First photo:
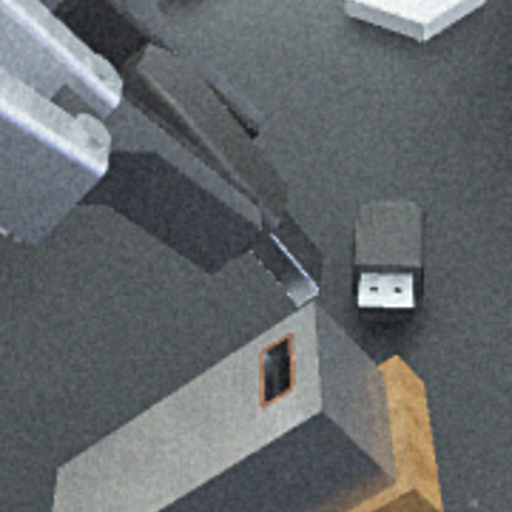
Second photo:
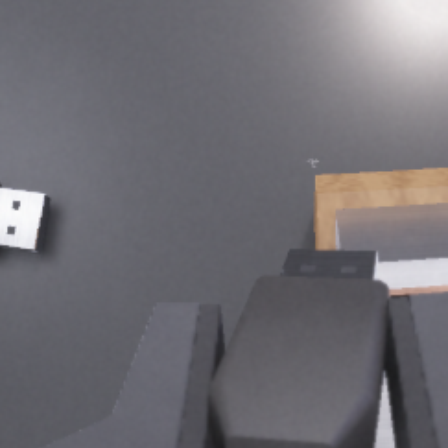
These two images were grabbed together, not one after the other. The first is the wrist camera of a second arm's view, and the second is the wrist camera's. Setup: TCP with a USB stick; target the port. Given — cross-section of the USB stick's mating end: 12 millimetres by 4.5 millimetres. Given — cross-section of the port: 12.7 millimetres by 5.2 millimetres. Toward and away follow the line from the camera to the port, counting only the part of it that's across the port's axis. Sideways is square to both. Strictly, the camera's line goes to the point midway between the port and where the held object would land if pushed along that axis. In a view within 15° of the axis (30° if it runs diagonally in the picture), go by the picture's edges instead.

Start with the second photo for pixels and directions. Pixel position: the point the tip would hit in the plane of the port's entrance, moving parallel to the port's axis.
(332, 256)
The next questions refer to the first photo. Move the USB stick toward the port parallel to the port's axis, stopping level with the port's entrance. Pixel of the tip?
(320, 290)
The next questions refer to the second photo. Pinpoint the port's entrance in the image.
(422, 308)
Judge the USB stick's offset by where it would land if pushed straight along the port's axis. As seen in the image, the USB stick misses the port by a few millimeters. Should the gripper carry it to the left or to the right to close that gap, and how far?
To the right, 10.8 mm
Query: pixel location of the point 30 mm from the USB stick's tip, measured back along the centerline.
(299, 396)
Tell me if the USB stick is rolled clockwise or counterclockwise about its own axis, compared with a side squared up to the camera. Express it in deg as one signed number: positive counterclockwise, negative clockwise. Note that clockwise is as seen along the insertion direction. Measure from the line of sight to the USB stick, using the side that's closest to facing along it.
12.7
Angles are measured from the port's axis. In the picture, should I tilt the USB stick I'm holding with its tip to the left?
Yes
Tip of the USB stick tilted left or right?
Right
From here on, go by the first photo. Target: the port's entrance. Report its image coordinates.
(276, 370)
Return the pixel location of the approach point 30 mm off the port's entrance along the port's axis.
(138, 238)
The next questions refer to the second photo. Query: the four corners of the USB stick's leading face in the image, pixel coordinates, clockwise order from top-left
(289, 247), (378, 250), (377, 279), (290, 276)
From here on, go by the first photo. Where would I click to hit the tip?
(311, 281)
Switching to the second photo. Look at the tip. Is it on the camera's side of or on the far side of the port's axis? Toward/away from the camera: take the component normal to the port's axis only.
Camera's side
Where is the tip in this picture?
(333, 263)
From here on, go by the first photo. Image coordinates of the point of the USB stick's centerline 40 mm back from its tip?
(133, 69)
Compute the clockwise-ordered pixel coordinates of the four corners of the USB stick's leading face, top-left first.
(303, 271), (324, 256), (320, 291), (297, 306)
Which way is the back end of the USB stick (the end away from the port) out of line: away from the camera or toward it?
Away from the camera
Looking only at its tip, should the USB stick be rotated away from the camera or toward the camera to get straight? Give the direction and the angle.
Away from the camera, 8.6°
